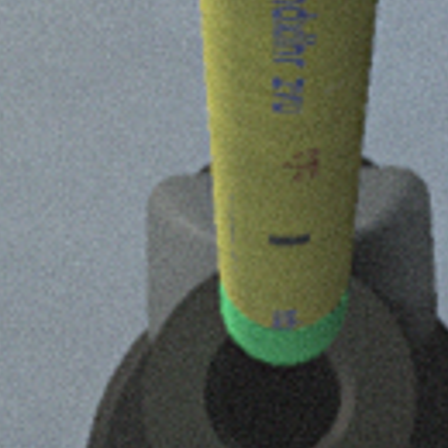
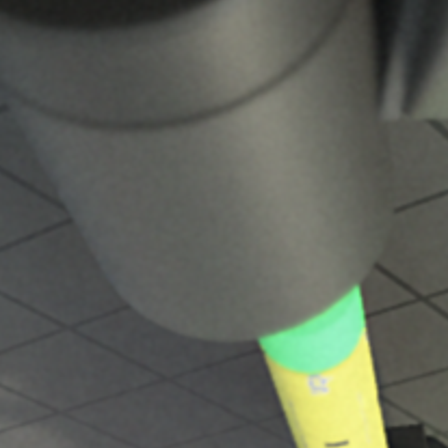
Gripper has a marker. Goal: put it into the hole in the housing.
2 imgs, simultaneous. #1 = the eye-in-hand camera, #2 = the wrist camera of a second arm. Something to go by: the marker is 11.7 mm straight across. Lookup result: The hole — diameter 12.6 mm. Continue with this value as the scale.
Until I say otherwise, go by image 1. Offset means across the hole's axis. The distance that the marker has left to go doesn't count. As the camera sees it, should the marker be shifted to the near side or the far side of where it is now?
the near side
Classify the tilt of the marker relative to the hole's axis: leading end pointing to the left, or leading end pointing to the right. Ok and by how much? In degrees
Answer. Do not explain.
1 degree left
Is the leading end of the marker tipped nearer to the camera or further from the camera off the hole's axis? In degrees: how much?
1 degree further
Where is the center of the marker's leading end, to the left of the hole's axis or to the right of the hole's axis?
right
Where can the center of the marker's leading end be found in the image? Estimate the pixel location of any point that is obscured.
(284, 303)
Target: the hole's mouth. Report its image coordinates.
(279, 390)
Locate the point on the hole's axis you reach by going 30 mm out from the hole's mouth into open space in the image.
(275, 300)
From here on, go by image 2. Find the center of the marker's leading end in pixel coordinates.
(297, 277)
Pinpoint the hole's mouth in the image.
(239, 195)
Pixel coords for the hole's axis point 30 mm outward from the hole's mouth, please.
(283, 327)
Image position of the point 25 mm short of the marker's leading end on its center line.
(321, 365)
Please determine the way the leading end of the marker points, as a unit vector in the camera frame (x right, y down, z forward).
[-0.19, -0.56, -0.81]
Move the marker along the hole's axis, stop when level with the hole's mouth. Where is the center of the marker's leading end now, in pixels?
(270, 184)
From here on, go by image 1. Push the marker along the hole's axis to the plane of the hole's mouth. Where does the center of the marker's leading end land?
(286, 361)
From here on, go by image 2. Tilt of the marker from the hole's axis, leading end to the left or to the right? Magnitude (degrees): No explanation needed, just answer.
1 degree right
